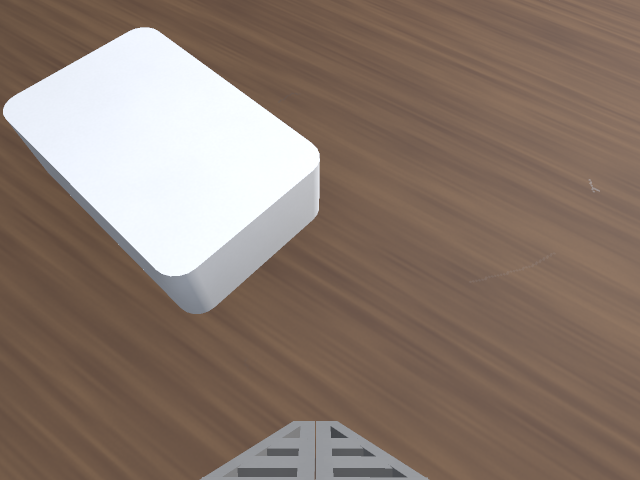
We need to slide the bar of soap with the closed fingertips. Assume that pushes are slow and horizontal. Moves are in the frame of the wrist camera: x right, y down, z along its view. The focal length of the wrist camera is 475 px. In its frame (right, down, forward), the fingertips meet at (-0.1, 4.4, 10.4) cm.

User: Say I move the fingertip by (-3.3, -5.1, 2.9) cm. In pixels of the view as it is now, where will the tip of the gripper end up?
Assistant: (198, 216)

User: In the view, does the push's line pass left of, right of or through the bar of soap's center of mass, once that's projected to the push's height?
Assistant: Through it

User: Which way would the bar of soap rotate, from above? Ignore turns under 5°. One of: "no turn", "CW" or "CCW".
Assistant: no turn
